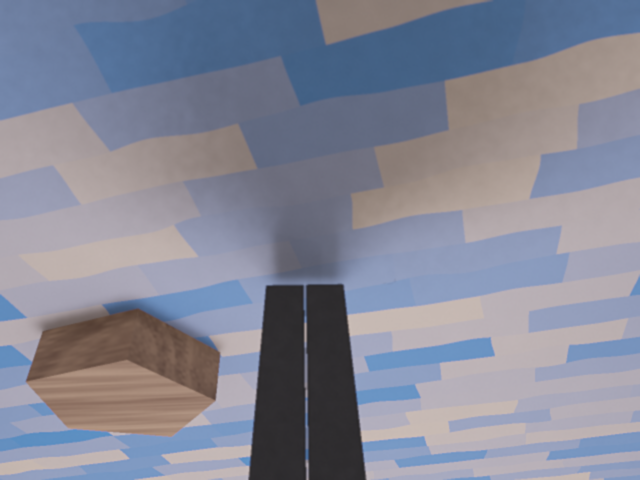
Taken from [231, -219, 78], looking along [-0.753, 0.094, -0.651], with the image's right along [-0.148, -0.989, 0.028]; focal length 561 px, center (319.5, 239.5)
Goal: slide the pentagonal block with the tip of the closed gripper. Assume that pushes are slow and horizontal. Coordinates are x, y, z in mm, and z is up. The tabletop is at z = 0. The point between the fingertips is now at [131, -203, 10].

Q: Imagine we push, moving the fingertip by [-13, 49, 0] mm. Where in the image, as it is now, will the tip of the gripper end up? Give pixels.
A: [112, 357]

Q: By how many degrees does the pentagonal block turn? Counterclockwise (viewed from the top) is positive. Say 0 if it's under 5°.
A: 31
